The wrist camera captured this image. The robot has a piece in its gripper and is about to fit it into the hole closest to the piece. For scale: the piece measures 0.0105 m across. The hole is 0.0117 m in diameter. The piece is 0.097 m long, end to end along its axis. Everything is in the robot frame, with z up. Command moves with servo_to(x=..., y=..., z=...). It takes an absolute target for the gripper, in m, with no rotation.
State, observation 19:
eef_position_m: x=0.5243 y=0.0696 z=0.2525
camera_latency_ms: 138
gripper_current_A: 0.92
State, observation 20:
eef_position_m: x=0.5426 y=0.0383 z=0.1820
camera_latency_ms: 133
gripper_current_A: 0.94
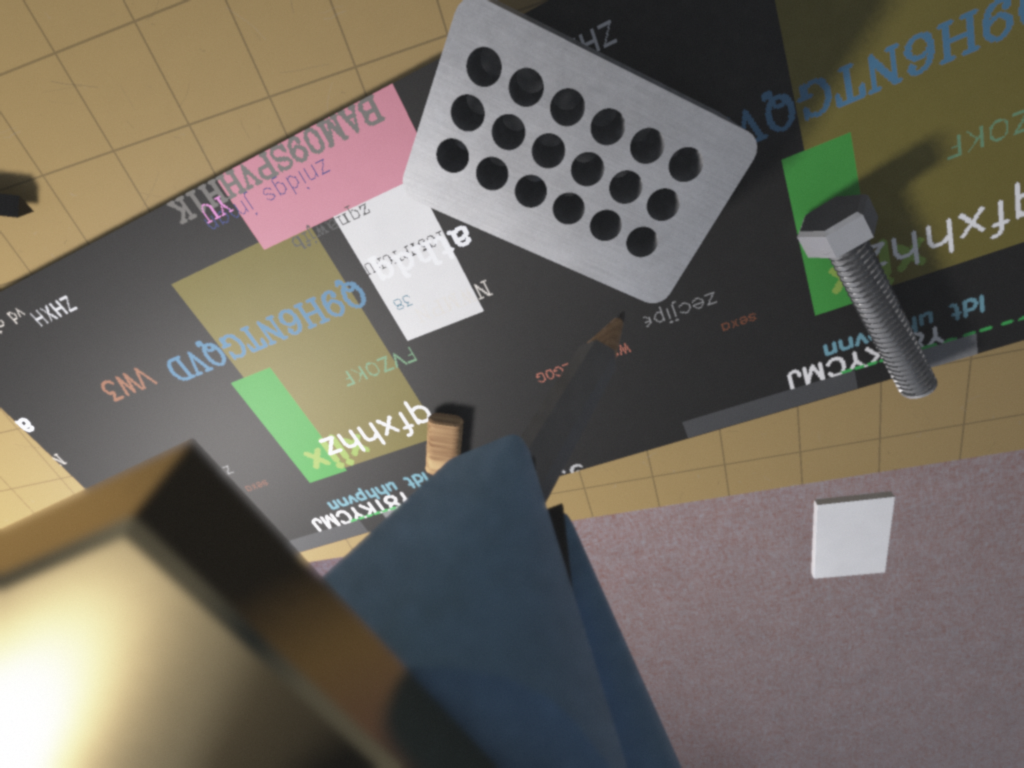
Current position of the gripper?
x=0.5426 y=0.0383 z=0.1820

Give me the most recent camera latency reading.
133 ms
